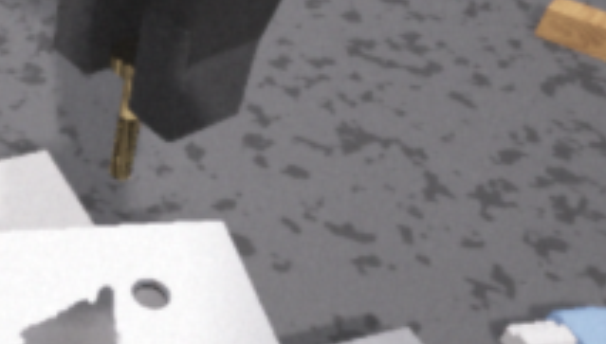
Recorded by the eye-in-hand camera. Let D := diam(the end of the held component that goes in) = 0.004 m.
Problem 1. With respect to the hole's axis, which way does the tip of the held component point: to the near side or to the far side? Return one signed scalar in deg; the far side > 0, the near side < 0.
0

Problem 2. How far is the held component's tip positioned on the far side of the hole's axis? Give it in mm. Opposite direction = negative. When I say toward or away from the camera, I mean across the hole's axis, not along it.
+12

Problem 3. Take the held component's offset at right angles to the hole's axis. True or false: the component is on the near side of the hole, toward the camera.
False
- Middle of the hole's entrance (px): (150, 293)
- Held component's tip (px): (120, 173)
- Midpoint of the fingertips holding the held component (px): (141, 79)
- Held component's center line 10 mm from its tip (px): (127, 131)
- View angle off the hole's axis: 41°
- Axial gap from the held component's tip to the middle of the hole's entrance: 16 mm
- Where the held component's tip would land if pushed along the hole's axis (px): (109, 234)
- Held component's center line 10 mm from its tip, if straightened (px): (127, 131)
